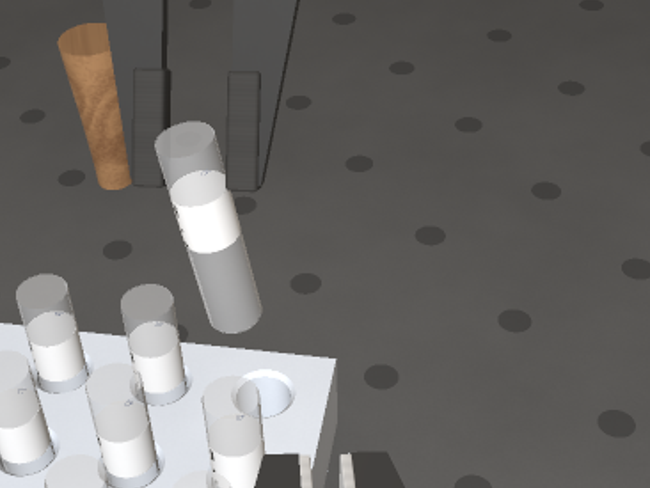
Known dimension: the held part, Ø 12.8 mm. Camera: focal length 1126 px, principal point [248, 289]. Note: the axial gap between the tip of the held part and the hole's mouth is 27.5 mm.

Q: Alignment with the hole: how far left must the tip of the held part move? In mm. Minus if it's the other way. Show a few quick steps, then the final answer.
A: Tip at [236, 316], hole at [263, 393]
Gap along the axis ≈ 27.5 mm
Pushed straight in, it lands at [244, 394]
Its miss has a component of 18.7 px left
Scale that way ≈ 3.95 px/mm
Offset = 18.7 / 3.95 = 4.7 mm
Answer: -4.7
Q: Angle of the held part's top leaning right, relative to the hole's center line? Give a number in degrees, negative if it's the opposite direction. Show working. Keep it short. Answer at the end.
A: Tip at [236, 316]
50 mm back along its center line: [186, 145]
If it were straight, that would be at [217, 142]
The difference has a component of 31.9 px left
At about 4.82 px/mm, that's 31.9 / 4.82 = 6.6 mm
Its top leans asin(6.6 / 50) = 8° that way, so its tip points right
Answer: -8
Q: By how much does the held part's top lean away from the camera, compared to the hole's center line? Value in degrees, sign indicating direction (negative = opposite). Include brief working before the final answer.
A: Tip at [236, 316]
50 mm back along its center line: [186, 145]
If it were straight, that would be at [217, 142]
The difference has a component of 2.5 px away from the camera
At about 2.78 px/mm, that's 2.5 / 2.78 = 0.9 mm
Its top leans asin(0.9 / 50) = 1° that way, so its tip points towards the camera
Answer: 1
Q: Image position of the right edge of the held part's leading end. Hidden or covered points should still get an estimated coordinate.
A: [260, 311]
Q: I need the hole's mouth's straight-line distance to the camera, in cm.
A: 28.6 cm
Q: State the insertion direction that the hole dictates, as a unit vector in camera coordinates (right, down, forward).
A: [0.07, 0.74, 0.67]
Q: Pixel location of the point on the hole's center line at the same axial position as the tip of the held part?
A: [256, 315]
